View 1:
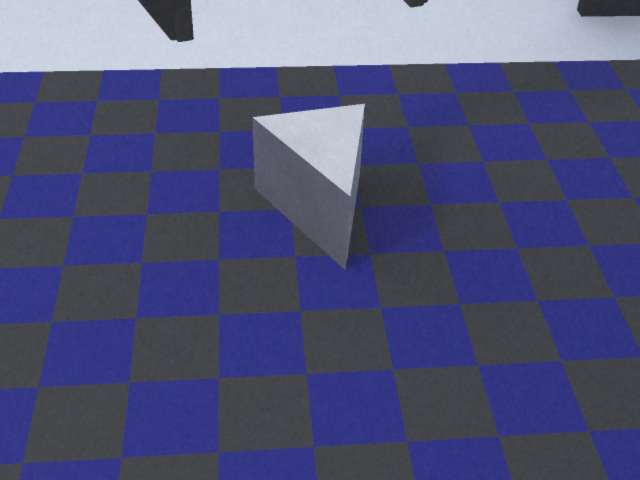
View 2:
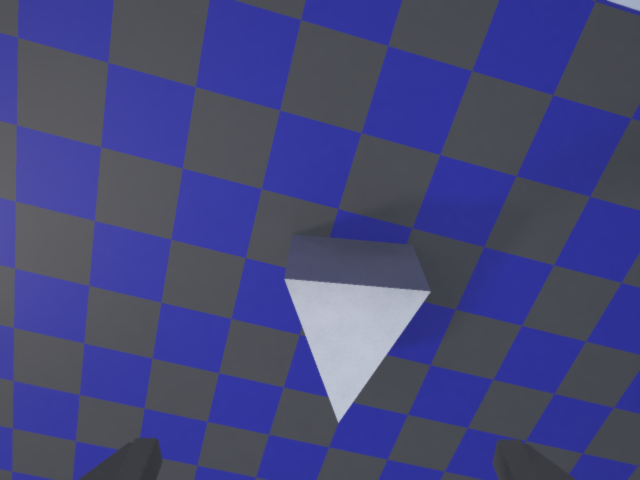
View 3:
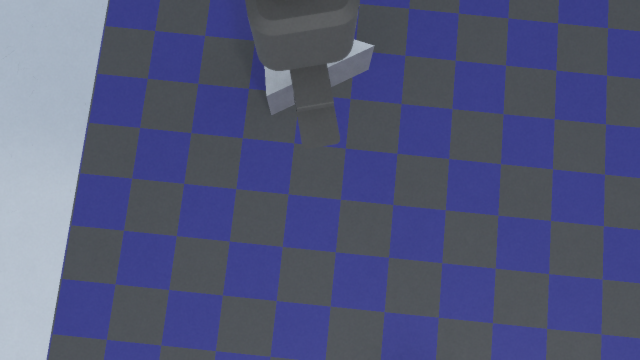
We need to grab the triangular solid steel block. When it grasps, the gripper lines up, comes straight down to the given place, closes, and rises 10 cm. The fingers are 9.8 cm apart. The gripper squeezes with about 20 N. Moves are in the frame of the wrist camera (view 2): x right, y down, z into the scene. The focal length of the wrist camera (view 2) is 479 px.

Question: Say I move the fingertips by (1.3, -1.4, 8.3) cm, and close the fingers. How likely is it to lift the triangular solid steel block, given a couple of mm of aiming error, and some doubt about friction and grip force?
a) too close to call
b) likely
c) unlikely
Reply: a

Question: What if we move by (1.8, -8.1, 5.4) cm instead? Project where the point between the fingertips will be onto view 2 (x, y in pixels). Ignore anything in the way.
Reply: (368, 193)

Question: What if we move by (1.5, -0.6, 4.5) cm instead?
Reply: (362, 384)

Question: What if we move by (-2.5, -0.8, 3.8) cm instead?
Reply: (259, 384)

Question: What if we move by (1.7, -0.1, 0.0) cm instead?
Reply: (385, 448)

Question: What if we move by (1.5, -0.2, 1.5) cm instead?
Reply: (373, 424)

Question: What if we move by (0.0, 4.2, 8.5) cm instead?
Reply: (324, 460)

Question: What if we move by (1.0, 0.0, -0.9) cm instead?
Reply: (363, 464)
